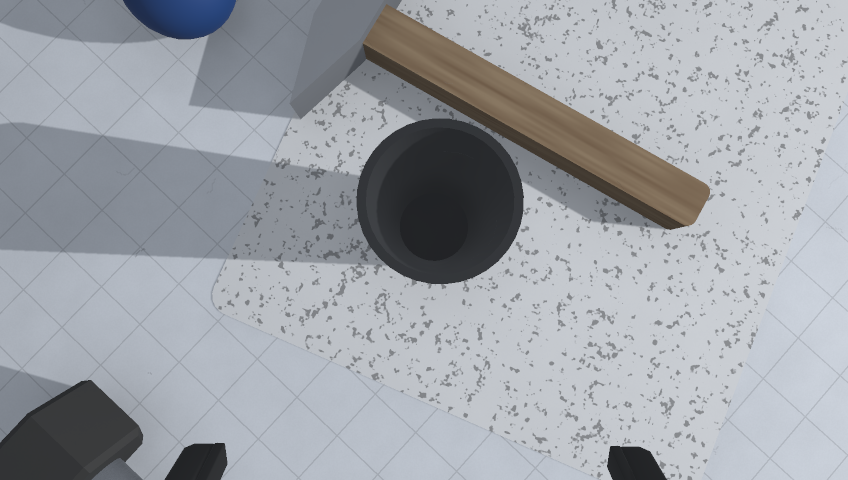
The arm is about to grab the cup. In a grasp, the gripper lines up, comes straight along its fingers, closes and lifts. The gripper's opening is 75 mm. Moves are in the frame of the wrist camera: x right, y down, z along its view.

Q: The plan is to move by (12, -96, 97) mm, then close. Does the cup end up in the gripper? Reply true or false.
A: false
